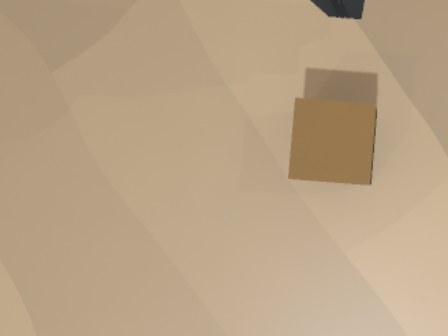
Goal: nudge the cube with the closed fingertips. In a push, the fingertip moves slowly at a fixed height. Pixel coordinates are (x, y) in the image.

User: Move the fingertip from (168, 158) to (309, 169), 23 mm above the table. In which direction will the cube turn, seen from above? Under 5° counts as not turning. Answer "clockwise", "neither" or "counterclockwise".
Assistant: counterclockwise
